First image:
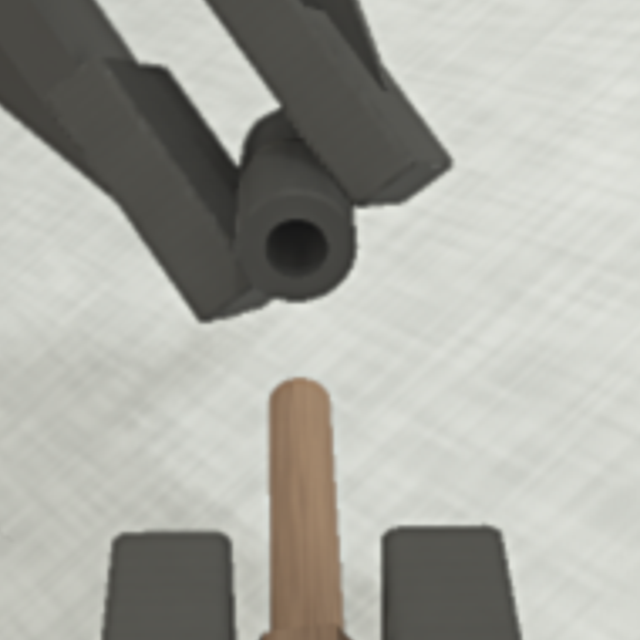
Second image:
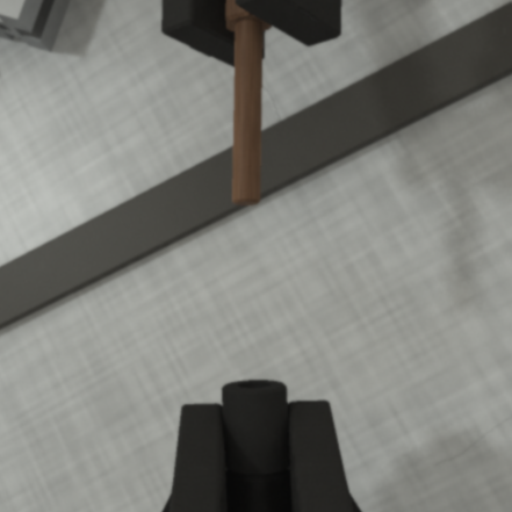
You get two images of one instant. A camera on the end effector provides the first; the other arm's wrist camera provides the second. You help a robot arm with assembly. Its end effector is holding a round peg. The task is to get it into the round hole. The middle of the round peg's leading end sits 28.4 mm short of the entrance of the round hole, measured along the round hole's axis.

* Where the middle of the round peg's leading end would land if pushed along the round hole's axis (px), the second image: (254, 384)
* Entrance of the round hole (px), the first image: (296, 248)
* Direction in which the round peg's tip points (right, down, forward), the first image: [0.05, -0.46, 0.89]
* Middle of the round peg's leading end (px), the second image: (246, 203)
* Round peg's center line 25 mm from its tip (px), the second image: (248, 45)
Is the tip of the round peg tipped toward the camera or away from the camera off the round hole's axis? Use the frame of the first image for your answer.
Toward
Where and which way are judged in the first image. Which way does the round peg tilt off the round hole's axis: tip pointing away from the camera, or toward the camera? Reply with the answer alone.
Toward
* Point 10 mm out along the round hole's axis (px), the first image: (297, 296)
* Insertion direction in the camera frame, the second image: [0.05, 1.00, 0.03]
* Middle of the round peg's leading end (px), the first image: (299, 401)
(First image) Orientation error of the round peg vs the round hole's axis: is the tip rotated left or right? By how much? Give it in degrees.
0°
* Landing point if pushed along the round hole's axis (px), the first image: (296, 248)
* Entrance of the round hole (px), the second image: (253, 384)
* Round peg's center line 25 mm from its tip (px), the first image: (307, 633)
